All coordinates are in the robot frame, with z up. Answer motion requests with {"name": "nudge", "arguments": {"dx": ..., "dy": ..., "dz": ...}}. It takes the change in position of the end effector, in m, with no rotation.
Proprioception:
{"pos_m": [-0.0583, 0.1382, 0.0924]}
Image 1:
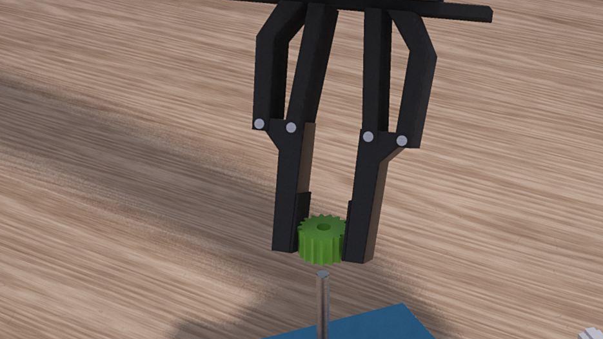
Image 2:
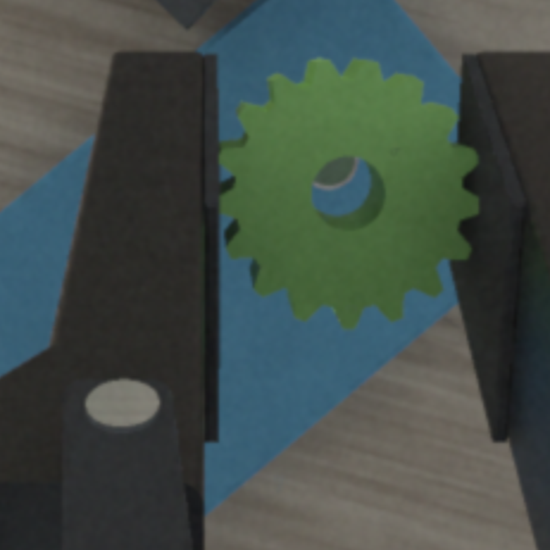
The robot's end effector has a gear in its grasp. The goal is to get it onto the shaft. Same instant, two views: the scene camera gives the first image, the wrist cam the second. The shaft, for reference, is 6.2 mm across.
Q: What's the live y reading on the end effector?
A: 0.1382
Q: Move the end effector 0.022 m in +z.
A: {"name": "nudge", "arguments": {"dx": 0.0000, "dy": 0.0000, "dz": 0.0220}}
